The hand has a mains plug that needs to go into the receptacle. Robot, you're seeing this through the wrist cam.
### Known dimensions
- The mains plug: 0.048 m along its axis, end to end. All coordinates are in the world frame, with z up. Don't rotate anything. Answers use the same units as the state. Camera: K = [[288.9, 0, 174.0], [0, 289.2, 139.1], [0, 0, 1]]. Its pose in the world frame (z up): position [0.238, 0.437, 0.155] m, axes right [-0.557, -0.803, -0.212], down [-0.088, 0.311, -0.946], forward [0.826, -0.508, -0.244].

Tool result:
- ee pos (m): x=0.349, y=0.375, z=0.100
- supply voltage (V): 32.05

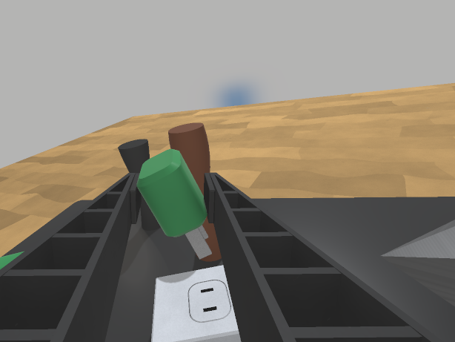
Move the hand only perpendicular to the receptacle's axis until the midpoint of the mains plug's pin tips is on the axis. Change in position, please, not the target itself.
x=0.007, y=0.000, z=0.000
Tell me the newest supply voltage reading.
32.05 V
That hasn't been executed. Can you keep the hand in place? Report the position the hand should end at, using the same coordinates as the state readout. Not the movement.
x=0.349, y=0.375, z=0.100
